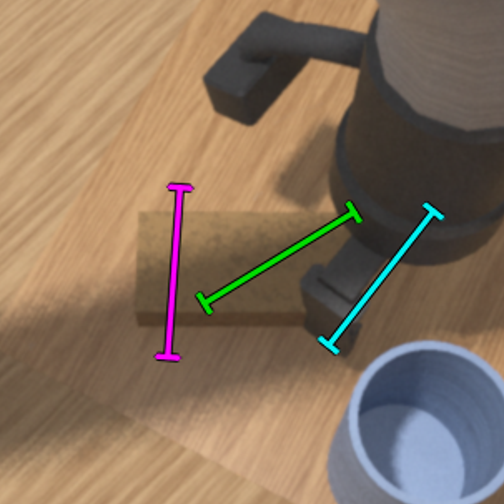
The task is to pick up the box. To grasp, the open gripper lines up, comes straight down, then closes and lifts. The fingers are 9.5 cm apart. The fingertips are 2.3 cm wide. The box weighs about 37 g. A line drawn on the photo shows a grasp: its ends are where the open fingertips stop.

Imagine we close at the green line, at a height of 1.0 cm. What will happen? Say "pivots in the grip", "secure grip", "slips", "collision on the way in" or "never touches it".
collision on the way in
